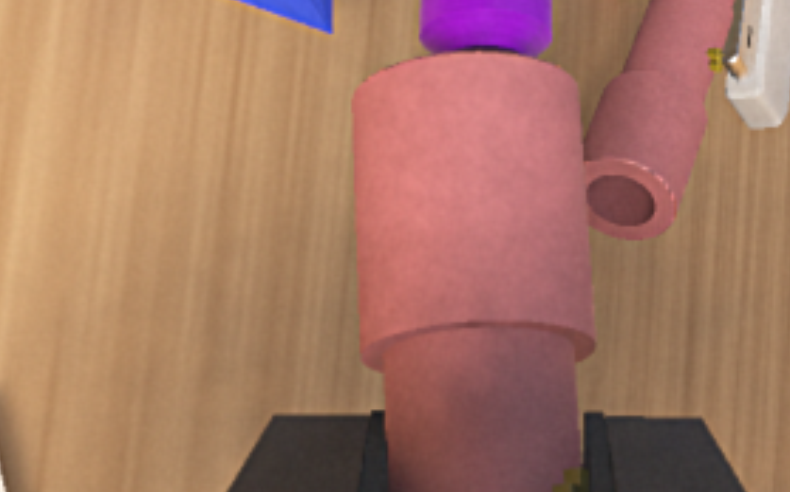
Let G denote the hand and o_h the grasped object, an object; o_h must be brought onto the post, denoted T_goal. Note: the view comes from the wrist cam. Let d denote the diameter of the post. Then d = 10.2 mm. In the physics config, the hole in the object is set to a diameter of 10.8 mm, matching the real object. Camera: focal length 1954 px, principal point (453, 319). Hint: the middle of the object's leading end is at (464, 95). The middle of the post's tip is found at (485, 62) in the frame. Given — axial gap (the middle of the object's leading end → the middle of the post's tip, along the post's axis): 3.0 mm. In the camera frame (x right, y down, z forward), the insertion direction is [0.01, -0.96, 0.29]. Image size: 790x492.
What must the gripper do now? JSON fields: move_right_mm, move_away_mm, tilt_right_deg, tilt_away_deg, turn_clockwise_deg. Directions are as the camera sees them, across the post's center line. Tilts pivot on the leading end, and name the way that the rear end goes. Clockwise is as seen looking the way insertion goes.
{"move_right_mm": 1.5, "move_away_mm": 0.4, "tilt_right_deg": -3, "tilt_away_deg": -1, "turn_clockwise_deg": 0}
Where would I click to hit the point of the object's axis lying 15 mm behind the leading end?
(474, 284)
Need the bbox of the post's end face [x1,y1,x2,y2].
[445, 45, 525, 78]
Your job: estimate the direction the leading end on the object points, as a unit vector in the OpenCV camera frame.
[-0.05, -0.96, 0.27]
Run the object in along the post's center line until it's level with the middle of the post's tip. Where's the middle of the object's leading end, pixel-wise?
(465, 59)
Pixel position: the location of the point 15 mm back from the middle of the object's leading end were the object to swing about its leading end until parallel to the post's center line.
(463, 283)
